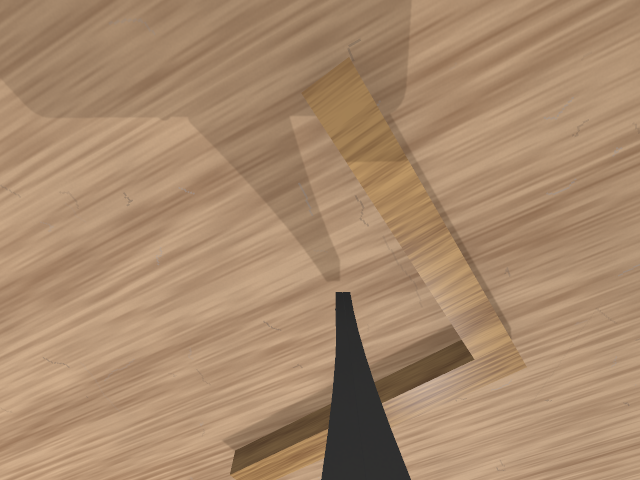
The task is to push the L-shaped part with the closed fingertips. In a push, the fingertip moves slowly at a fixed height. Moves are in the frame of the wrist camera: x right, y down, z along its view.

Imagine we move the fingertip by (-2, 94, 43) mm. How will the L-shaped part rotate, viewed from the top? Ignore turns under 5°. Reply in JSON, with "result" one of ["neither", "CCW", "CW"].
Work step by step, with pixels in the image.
The push goes from (342, 298) to (333, 455).
In the image, it goes mostly down.
The center of mass is at (384, 343).
The push's line passes left of the center of mass.
Pushing down, left of the center of mass, turns it counterclockwise.
Answer: {"result": "CCW"}
